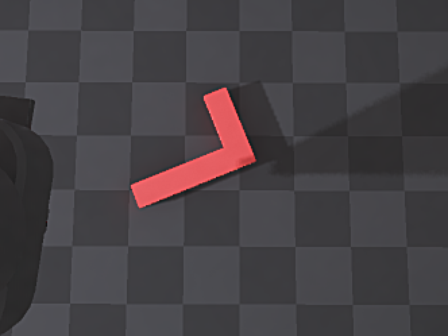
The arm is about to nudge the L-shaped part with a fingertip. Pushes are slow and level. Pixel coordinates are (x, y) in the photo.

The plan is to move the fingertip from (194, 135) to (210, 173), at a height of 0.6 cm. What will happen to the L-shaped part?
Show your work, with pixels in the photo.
In the photo, it goes mostly down.
The center of mass is at (203, 156).
The push's line passes through the center of mass.
Pushing down, through the center of mass, slides it with almost no turn.
Answer: It slides along with almost no turn.
